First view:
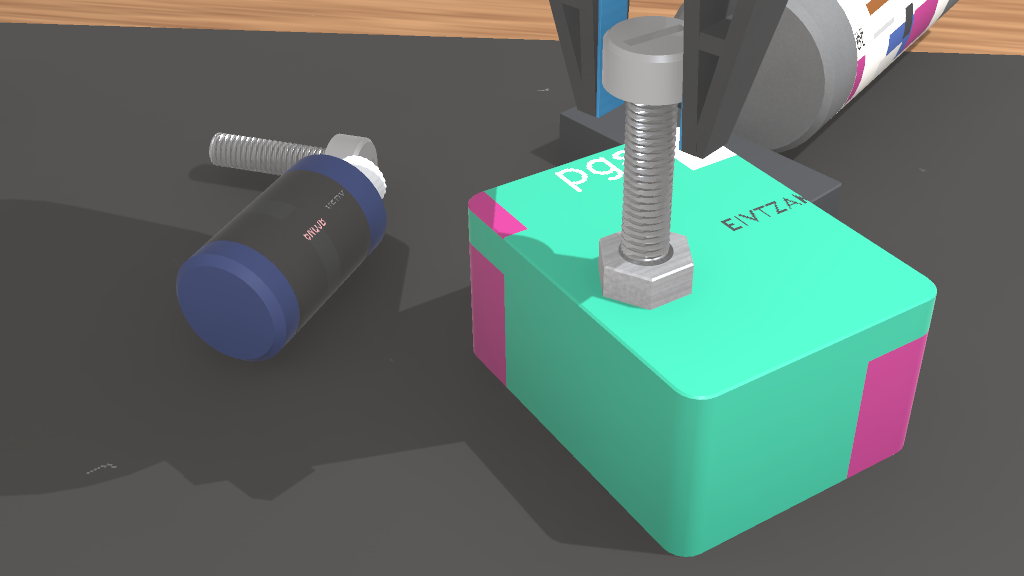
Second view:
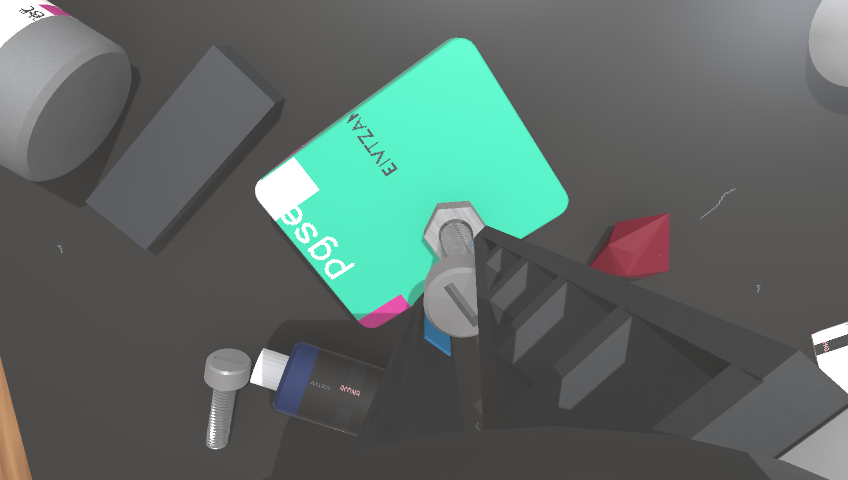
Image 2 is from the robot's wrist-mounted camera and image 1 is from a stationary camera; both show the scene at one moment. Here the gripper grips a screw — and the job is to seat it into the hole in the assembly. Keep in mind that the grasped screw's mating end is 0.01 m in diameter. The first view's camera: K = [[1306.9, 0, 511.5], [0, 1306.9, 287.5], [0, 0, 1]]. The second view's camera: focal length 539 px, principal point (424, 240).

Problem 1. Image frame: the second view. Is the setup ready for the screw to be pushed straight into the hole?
Yes. It's lined up and straight, so guide it straight in.
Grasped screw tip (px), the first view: (644, 249)
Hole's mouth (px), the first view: (646, 250)
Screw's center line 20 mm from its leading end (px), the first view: (649, 163)
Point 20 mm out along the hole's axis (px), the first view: (650, 164)
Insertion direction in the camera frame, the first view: [0.01, 0.81, 0.58]
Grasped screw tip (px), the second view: (455, 236)
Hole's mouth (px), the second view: (455, 235)
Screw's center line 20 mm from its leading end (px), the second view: (458, 260)
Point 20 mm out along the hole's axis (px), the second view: (458, 259)
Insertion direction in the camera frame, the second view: [0.01, -0.35, 0.94]
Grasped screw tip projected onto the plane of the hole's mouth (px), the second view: (455, 236)
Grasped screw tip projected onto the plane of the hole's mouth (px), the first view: (644, 250)
